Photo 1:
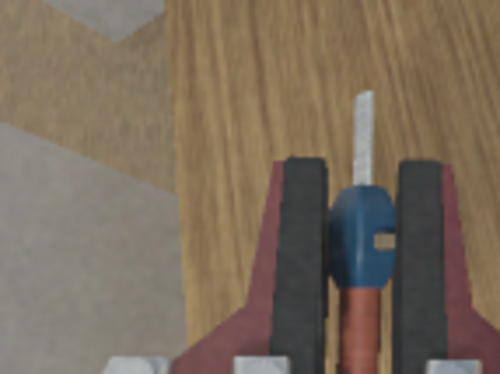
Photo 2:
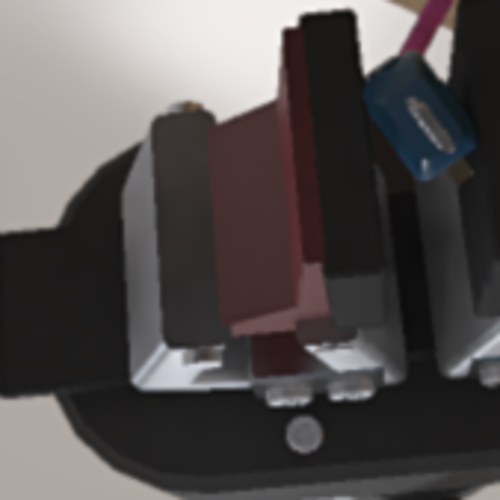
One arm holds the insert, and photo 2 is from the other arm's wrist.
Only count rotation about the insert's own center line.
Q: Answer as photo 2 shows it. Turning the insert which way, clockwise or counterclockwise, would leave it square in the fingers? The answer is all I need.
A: clockwise
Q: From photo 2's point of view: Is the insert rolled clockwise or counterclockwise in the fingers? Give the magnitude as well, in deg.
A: 30° counterclockwise
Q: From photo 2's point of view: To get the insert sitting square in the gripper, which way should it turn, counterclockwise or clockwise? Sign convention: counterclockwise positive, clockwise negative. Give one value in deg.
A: -30
